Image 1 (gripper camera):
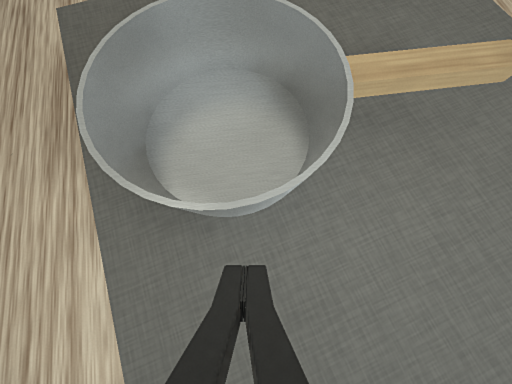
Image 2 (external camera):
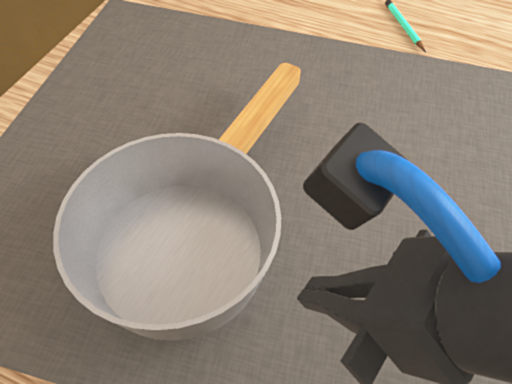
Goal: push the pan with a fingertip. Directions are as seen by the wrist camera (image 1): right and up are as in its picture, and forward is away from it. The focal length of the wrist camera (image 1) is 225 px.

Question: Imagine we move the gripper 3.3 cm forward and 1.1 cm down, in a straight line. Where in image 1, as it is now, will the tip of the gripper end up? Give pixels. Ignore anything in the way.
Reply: [247, 272]

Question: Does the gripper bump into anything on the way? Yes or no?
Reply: No

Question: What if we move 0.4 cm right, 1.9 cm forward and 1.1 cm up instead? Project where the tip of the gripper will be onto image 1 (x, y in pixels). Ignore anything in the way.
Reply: [253, 243]
